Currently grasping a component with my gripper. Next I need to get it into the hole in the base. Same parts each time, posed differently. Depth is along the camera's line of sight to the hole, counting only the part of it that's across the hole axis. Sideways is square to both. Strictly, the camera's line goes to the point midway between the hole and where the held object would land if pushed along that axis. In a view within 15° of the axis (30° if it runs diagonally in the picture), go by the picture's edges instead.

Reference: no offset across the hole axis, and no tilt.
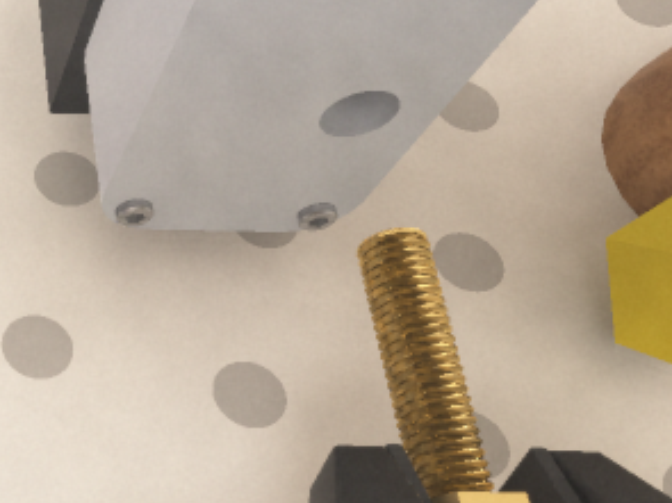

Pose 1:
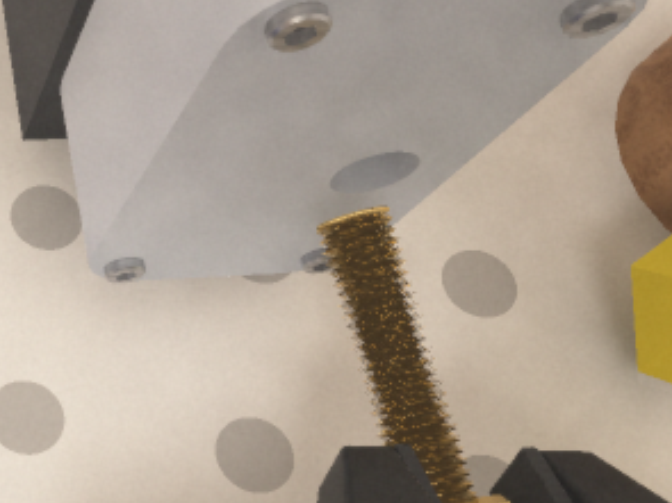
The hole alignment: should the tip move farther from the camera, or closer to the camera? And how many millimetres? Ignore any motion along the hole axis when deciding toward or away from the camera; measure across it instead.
Farther, 3.2 mm
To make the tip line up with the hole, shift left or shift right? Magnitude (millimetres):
Right, 3.3 mm

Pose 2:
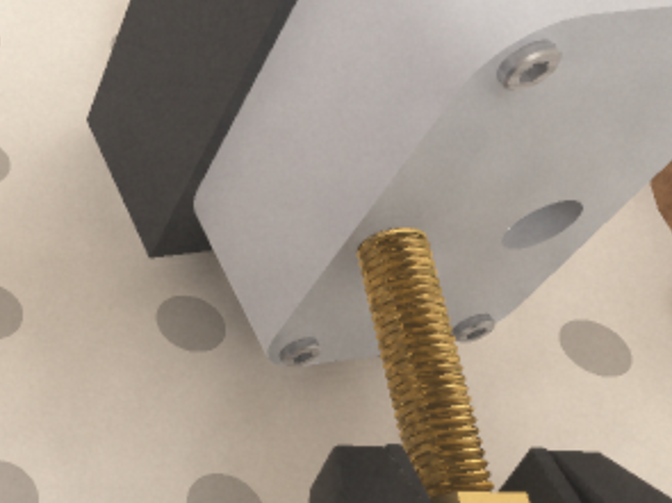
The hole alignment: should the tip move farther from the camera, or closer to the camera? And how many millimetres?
Farther, 17.4 mm
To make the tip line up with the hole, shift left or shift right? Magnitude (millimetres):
Right, 14.5 mm

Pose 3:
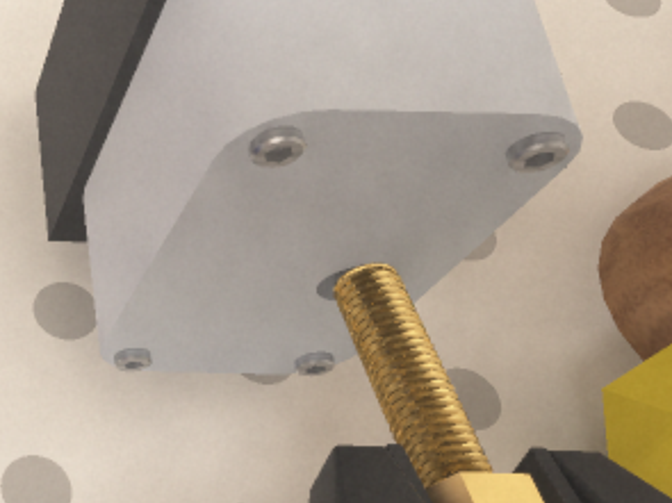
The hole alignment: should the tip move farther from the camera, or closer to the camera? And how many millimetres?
Farther, 1.8 mm
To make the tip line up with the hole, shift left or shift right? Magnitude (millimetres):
Left, 1.0 mm

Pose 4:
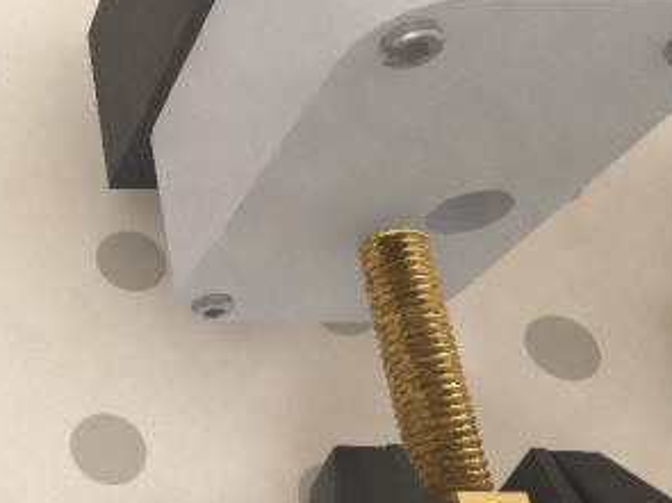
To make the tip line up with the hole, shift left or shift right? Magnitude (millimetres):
Right, 8.6 mm

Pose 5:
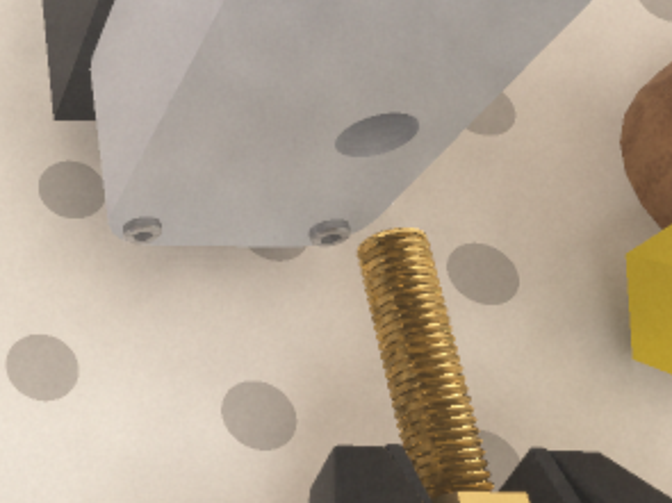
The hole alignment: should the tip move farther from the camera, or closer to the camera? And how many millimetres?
Closer, 1.8 mm
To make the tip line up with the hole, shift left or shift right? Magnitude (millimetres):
Right, 1.1 mm

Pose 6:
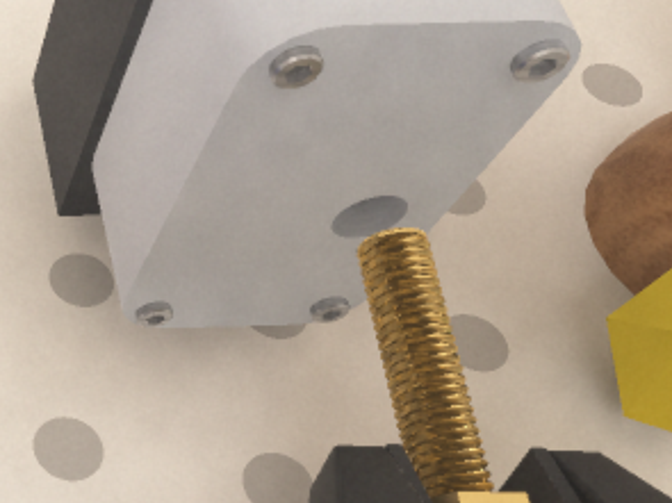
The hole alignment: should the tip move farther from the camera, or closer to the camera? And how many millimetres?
Farther, 11.3 mm

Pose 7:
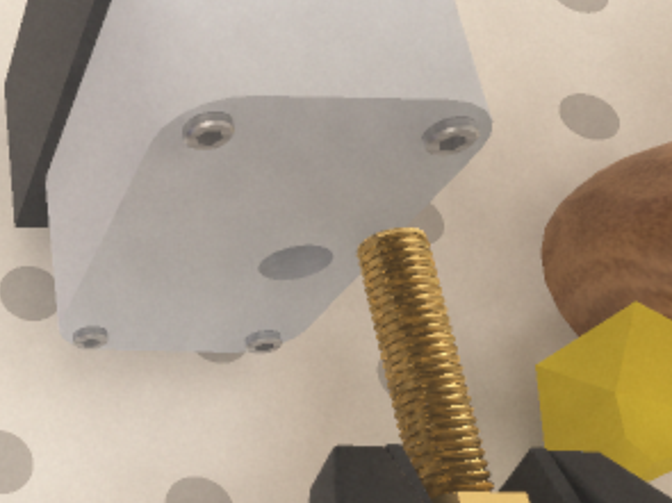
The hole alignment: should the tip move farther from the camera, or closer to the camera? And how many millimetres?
Farther, 11.7 mm
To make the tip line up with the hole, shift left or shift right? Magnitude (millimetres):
Left, 11.3 mm
